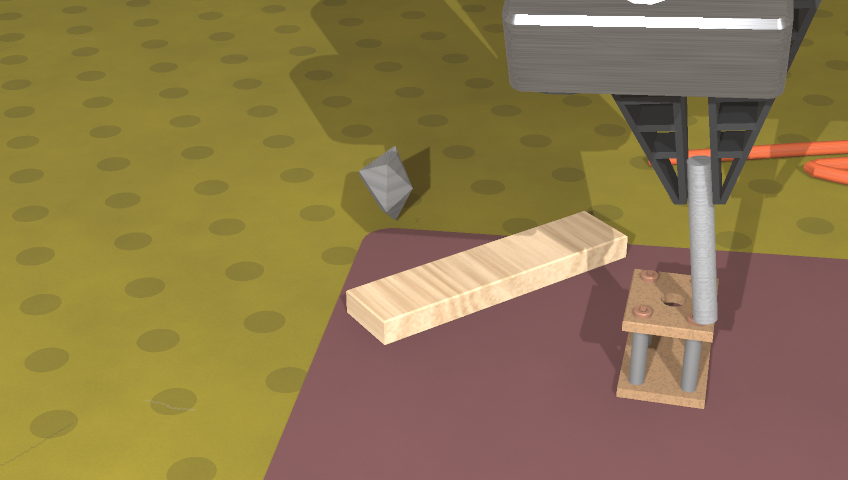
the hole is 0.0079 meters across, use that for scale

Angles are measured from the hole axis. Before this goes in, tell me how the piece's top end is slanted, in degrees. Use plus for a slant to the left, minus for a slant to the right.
+7°
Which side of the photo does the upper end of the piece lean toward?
The left.
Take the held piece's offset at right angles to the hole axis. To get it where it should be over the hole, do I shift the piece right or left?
left
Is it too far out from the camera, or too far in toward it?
Too far in toward the camera, 13.7 mm.
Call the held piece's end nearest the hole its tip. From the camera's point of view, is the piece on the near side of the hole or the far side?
The near side.
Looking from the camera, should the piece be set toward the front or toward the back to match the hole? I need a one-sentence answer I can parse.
It should be set toward the back.
